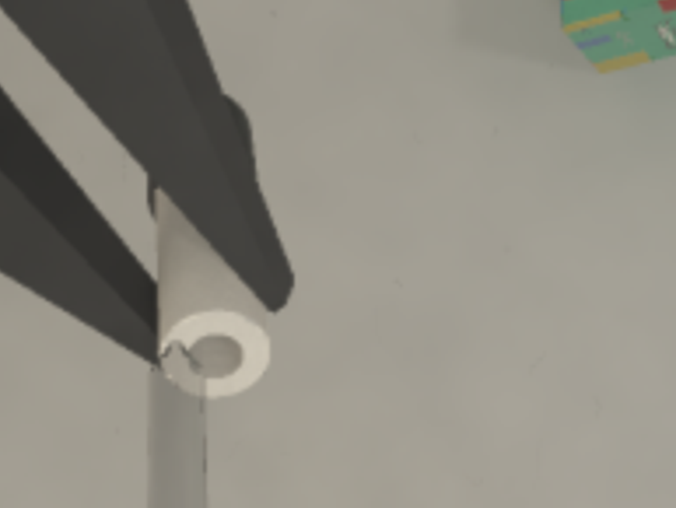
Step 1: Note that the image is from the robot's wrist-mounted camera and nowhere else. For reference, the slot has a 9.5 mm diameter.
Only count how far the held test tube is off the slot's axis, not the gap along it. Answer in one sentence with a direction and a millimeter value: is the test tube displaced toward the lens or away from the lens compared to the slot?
It is displaced 12.5 mm toward the lens.

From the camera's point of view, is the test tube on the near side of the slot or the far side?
The near side.

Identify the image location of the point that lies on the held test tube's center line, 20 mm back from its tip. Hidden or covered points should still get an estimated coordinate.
(176,436)

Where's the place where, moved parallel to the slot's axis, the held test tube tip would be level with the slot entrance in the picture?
(174,297)

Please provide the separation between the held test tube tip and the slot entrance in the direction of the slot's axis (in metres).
0.0116 m

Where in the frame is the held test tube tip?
(176,345)

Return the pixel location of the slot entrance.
(215,357)

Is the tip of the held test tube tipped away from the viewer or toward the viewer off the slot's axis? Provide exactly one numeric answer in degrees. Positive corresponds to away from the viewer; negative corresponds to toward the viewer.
1.1

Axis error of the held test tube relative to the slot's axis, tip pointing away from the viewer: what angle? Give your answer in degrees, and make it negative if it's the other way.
1.1

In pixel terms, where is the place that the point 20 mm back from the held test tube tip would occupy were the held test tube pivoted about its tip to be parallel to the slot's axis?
(180,438)
